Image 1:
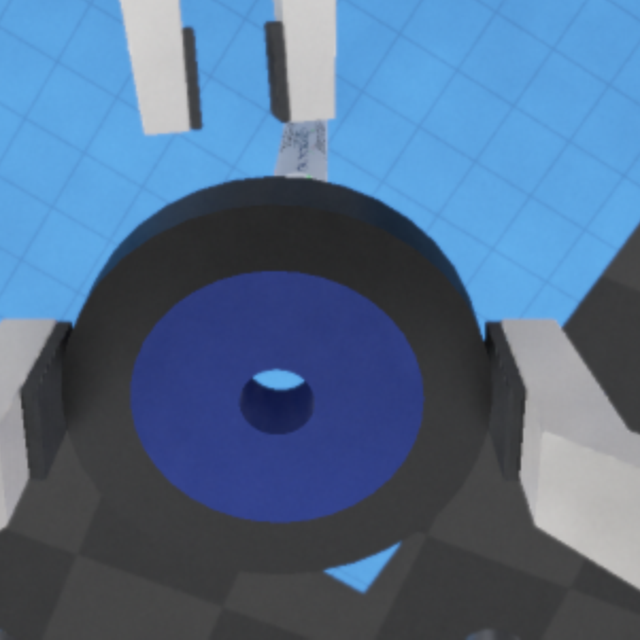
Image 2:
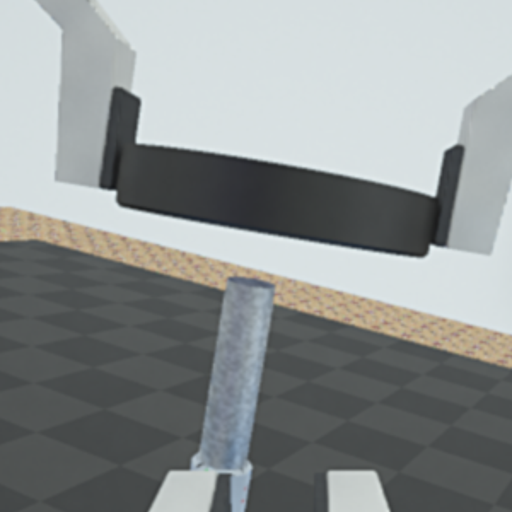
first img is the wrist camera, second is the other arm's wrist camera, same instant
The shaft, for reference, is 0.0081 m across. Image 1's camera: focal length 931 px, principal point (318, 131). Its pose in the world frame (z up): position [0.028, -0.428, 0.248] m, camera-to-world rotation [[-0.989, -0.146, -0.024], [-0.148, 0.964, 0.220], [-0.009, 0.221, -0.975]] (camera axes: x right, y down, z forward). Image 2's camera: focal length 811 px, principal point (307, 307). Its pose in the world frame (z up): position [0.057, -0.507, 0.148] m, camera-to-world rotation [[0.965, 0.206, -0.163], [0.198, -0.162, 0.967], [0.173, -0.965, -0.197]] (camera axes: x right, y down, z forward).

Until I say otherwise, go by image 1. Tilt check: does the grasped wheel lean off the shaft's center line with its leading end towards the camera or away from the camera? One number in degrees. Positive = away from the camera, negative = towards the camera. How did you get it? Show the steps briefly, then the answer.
Leading end at (280, 358)
10 mm back along its center line: (277, 402)
If it were straight, that would be at (276, 395)
The difference has a component of 6.7 px away from the camera
At about 7.22 px/mm, that's 6.7 / 7.22 = 0.9 mm
Its back end leans asin(0.9 / 10) = 5° that way, so its leading end points towards the camera
=> -5
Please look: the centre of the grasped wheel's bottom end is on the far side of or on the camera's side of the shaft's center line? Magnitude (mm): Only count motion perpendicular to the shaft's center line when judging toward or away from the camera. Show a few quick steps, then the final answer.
Image 1: leading end at (280, 358), shaft at (291, 266)
Image 2: leading end at (272, 232), shaft at (251, 282)
Let g be the gap along the axis, d the offset away from image 1's camera, and s the offset to the right in image 1
s ≈ -0.1 mm
In image 1 it looks 12.5 mm out along the axis: 0.36 g + 0.93 d = 12.5
In image 2 it looks 9.1 mm out along the axis: 0.98 g + 0.18 d + 0.04 s = 9.1
Solving: g = 7.3 mm, d = 10.6 mm
=> 10.6 mm to the far side
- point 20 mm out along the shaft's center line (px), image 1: (284, 326)
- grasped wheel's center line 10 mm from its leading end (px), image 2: (282, 174)
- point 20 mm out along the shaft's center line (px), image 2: (271, 158)
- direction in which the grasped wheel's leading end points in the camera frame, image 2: [-0.17, 0.98, 0.10]
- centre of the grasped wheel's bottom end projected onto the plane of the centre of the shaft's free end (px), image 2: (265, 273)
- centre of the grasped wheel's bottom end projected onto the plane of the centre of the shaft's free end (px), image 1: (282, 335)
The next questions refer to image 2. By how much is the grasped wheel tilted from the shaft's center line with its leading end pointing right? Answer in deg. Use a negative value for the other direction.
0
